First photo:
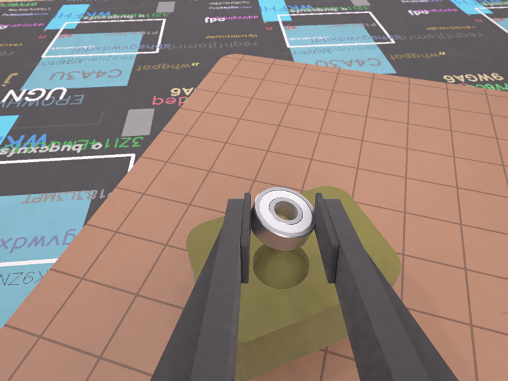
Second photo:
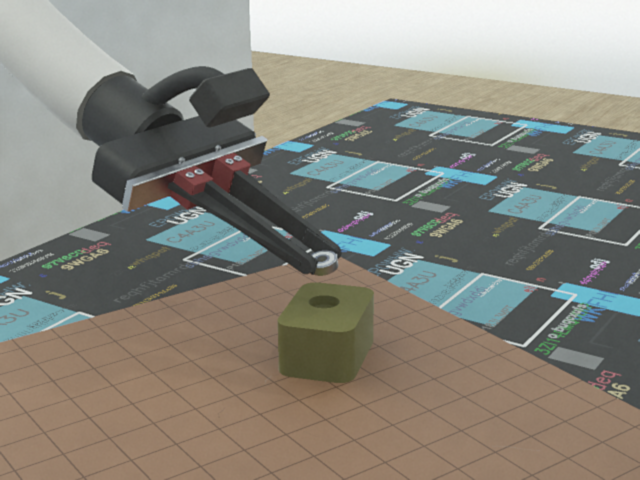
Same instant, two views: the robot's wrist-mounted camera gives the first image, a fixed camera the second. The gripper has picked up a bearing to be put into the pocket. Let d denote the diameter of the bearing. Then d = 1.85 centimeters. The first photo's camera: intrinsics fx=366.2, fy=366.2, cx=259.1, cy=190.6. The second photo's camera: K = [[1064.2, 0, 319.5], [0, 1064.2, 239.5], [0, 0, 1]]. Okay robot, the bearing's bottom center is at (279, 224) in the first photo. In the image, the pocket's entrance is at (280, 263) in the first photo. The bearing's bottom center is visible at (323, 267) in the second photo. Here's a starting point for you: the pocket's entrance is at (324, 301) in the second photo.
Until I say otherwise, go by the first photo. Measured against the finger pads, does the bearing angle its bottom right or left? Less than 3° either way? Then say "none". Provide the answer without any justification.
left
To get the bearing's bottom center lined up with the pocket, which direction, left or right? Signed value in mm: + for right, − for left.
1.2
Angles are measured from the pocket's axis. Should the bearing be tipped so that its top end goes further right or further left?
left
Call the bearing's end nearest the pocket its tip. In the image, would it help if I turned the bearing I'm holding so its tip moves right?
Yes
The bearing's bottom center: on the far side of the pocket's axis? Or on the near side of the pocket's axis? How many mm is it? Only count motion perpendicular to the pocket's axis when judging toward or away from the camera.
1.4 mm to the near side
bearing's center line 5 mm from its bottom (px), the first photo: (284, 213)
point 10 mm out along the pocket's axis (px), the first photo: (282, 245)
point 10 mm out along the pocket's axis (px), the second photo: (324, 286)
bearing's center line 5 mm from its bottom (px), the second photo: (322, 260)
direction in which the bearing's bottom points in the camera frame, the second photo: [0.16, 0.83, 0.53]
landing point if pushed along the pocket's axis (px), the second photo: (323, 300)
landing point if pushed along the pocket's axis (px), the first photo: (277, 266)
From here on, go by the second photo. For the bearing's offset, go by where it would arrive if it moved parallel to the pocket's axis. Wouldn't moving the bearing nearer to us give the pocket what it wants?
Yes
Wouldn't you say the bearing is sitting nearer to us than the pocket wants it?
No
